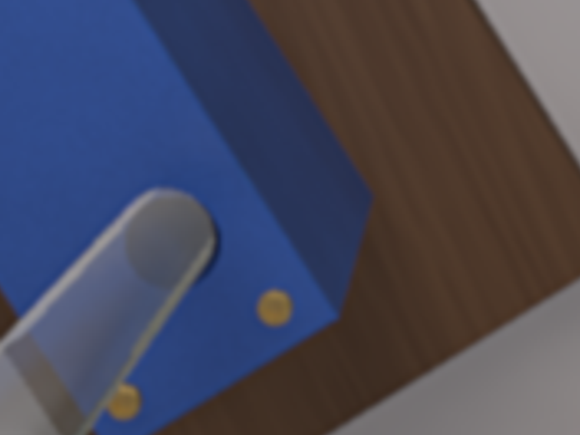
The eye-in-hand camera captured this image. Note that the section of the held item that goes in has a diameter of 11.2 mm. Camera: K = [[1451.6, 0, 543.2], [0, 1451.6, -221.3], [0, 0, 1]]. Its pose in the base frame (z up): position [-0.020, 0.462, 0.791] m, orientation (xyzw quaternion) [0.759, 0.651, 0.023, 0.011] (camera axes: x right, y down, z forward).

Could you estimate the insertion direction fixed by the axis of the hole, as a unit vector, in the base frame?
[0.00, 0.00, -1.00]

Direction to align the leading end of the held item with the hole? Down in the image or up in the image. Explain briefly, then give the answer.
Tip at (168, 233), hole at (172, 242)
Gap along the axis ≈ 6.0 mm
Pushed straight in, it lands at (180, 215)
Its miss has a component of 26.8 px up in the image
Scale that way ≈ 8.06 px/mm
Offset = 26.8 / 8.06 = 3.3 mm
Answer: down

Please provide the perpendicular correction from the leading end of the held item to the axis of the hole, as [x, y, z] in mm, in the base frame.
[3.1, -1.5, 0.0]

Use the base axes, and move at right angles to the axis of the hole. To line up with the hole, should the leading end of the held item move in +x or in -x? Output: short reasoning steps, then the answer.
Move right ≈ -1.0 mm, along [0.15, 0.99, 0.00]
Move down in the image ≈ 3.3 mm, along [0.99, -0.15, 0.00]
x: -1.0 × 0.15 + 3.3 × 0.99 = 3.1 mm
Answer: +x

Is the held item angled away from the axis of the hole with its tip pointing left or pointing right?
right

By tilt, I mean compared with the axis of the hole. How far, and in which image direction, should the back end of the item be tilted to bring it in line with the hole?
2° to the right

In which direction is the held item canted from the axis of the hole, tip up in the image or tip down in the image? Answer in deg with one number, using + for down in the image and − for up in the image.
1
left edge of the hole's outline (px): (124, 243)
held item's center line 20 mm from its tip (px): (115, 298)
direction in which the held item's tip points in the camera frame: [0.02, -0.03, 1.00]
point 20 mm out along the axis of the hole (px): (129, 310)
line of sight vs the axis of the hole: 24°
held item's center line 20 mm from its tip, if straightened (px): (123, 302)
